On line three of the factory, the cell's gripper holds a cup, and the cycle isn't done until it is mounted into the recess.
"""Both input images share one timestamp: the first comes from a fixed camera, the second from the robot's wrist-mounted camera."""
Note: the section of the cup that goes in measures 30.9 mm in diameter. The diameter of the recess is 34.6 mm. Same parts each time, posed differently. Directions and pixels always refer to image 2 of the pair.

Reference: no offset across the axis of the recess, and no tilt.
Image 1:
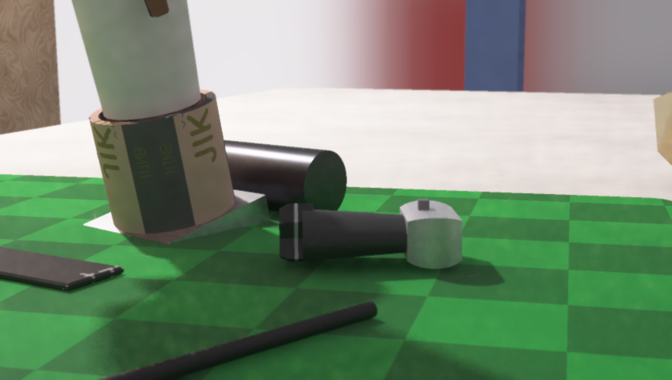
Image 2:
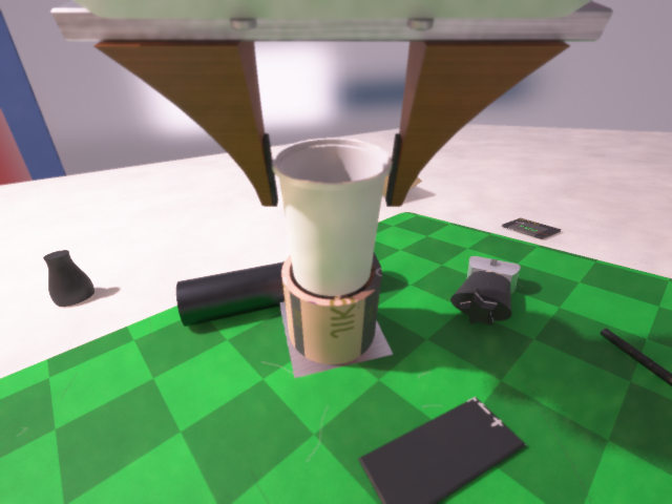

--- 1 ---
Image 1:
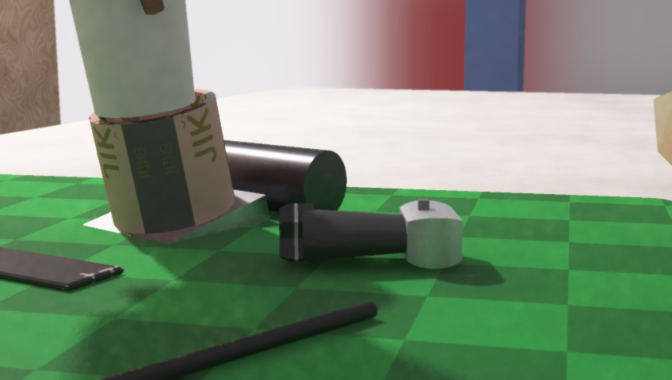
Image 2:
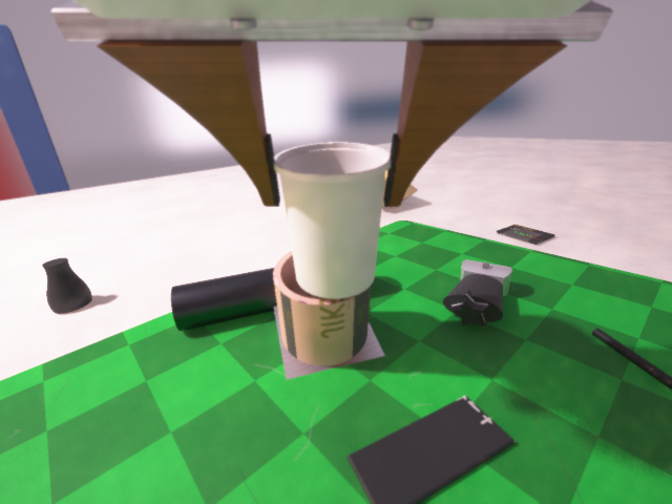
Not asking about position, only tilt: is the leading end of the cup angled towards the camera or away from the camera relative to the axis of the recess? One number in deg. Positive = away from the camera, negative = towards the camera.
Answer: -3.4
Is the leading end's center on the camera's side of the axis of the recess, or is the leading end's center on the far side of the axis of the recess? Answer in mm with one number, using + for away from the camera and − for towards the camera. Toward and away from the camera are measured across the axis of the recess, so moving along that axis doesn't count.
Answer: -4.6
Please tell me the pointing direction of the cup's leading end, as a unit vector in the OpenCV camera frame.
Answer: [0.03, 0.86, 0.51]
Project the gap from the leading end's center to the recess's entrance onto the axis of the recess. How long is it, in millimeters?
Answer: 1.8 mm

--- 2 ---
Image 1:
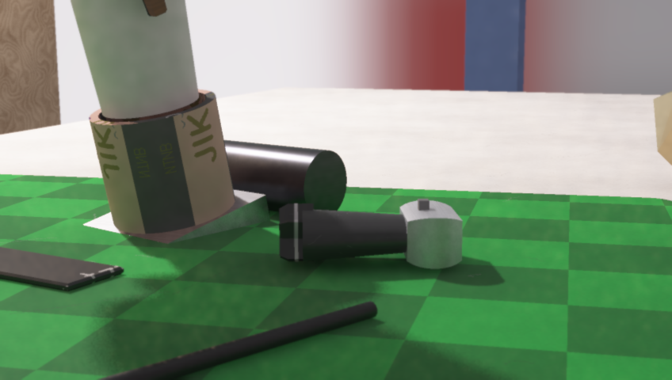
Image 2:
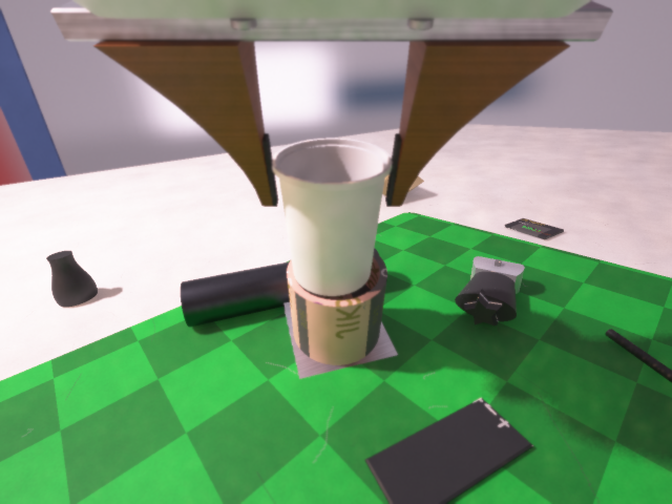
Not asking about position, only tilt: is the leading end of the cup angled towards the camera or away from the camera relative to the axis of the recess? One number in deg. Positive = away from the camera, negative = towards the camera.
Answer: 0.0
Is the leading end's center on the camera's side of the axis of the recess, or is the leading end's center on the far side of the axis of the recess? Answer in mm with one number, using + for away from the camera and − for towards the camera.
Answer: 0.3
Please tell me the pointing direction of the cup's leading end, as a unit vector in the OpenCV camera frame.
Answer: [0.00, 0.80, 0.59]
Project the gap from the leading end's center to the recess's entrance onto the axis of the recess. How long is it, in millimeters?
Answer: 0.2 mm
